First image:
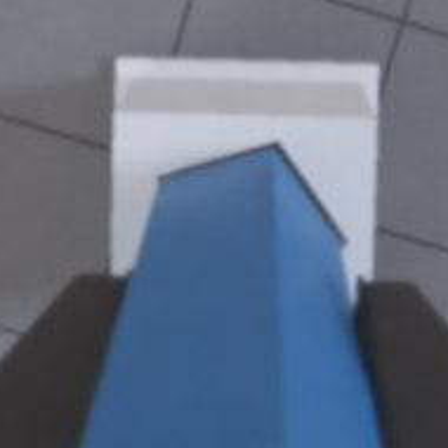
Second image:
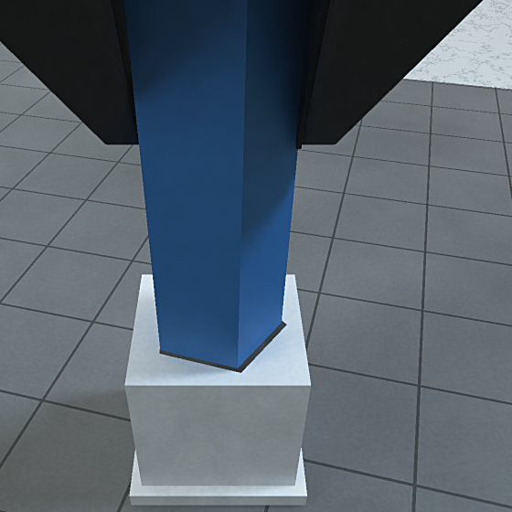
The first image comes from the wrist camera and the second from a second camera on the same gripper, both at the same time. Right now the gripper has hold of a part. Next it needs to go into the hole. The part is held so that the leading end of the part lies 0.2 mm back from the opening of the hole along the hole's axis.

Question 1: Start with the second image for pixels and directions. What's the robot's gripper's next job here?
It's lined up and straight, so guide it straight in.
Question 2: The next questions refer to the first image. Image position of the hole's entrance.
(242, 239)
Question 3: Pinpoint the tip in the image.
(239, 240)
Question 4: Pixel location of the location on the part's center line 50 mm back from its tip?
(231, 390)
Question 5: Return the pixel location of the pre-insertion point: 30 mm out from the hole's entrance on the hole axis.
(239, 316)
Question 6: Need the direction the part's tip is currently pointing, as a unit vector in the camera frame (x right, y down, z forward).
[-0.01, -0.11, 0.99]
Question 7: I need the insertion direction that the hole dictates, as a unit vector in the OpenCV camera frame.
[-0.02, -0.11, 0.99]
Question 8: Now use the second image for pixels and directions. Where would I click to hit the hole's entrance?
(218, 324)
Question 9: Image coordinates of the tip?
(216, 324)
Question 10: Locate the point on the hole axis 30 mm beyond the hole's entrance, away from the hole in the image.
(217, 156)
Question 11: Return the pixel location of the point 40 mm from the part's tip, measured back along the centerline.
(213, 77)
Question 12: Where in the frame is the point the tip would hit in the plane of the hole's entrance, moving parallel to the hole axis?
(216, 325)
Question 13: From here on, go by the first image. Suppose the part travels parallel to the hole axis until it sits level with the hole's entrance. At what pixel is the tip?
(239, 240)
